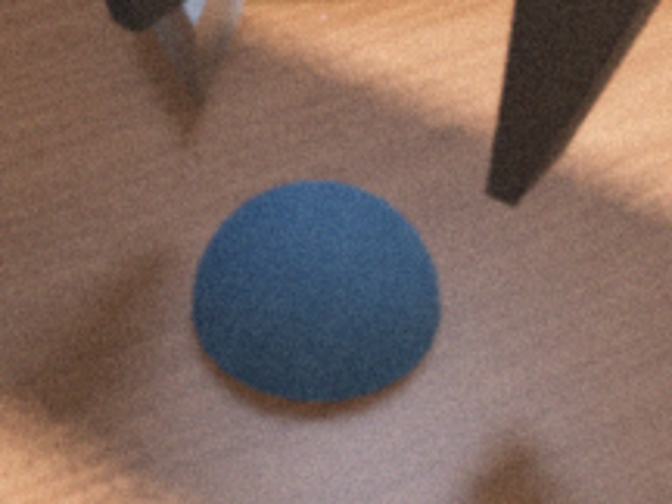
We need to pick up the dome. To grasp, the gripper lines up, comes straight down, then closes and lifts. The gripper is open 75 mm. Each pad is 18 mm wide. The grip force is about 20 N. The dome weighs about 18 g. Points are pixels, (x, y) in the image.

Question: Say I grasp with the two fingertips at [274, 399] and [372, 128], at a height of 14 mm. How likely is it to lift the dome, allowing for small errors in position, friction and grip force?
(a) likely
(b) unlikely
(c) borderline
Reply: c
